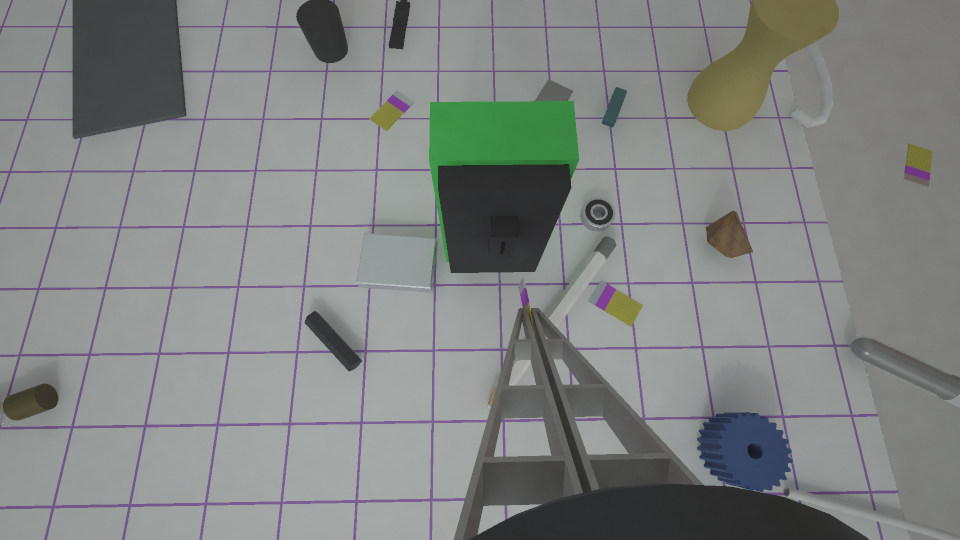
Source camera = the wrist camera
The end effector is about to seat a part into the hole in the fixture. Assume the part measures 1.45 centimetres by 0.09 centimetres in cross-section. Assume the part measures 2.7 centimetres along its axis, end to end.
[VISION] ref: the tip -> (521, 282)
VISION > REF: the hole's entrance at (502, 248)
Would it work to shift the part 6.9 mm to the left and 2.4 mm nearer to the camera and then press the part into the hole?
No. Tilt the part's tail end 9° to the left and 4° nearer to the camera, pivoting on its tip. Then make that move, and guide it straight in.

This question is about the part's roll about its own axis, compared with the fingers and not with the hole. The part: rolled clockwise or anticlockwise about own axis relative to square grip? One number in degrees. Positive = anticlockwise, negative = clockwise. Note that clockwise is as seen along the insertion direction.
0
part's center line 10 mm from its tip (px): (526, 306)
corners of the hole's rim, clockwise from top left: (502, 241), (505, 241), (503, 254), (500, 254)
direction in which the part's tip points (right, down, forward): [-0.18, -0.95, 0.24]
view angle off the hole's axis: 70°
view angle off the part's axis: 79°
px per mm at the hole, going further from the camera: 0.8

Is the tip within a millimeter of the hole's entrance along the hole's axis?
no
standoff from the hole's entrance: 14.2 mm
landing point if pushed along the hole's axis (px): (519, 249)
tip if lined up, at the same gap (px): (504, 281)
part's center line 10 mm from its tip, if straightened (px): (522, 306)
